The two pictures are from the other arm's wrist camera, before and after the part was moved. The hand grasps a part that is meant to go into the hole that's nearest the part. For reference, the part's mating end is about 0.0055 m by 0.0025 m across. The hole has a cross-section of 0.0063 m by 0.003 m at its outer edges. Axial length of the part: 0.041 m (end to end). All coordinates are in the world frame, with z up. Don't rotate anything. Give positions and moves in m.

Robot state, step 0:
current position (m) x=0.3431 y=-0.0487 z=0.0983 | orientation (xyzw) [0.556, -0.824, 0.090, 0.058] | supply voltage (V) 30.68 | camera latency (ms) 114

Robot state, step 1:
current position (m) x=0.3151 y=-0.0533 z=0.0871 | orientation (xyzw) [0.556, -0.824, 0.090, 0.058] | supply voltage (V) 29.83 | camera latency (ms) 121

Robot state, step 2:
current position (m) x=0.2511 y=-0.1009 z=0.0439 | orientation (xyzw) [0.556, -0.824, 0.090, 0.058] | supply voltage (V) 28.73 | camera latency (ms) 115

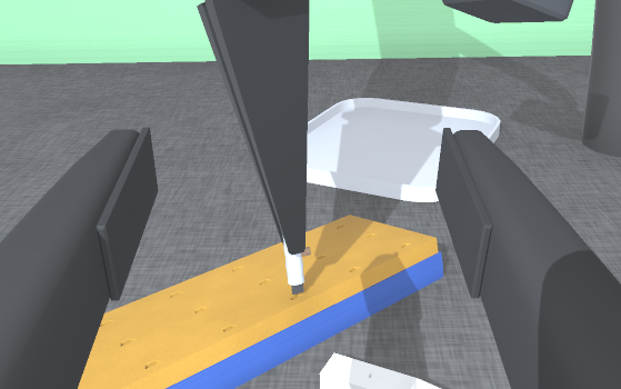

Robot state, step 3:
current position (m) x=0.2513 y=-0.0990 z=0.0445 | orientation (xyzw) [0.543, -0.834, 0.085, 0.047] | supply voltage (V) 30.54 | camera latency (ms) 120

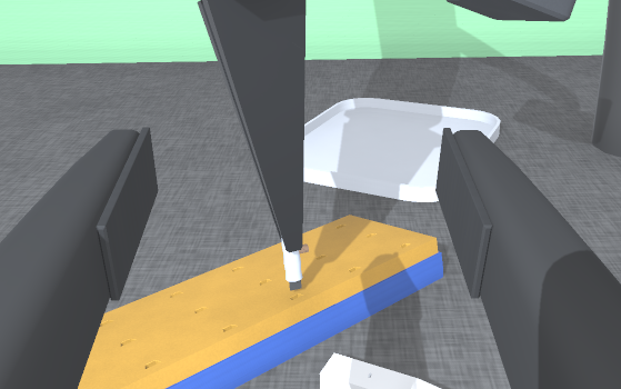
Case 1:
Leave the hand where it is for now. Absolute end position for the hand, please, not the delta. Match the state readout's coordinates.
x=0.2513 y=-0.0990 z=0.0445
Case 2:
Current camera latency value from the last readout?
120 ms
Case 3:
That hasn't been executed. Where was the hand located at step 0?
x=0.3431 y=-0.0487 z=0.0983
